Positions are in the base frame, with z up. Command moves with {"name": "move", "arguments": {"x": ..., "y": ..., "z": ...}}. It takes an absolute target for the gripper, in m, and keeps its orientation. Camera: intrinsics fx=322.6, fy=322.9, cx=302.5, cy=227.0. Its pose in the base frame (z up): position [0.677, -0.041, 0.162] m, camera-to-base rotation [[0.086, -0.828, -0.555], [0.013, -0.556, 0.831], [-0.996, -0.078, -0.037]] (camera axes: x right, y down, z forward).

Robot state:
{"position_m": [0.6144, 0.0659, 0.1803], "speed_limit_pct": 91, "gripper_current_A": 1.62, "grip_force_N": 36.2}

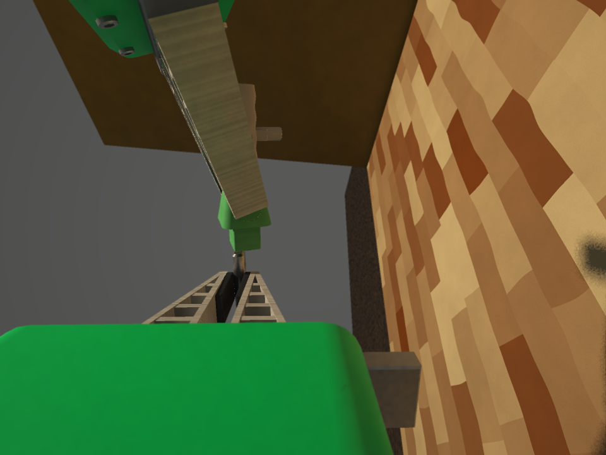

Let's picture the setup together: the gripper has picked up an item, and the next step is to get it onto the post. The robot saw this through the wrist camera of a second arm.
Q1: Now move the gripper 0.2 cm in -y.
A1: {"name": "move", "arguments": {"x": 0.6144, "y": 0.0639, "z": 0.1803}}
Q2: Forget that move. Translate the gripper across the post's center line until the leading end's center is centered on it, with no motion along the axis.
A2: {"name": "move", "arguments": {"x": 0.6142, "y": 0.0657, "z": 0.1830}}
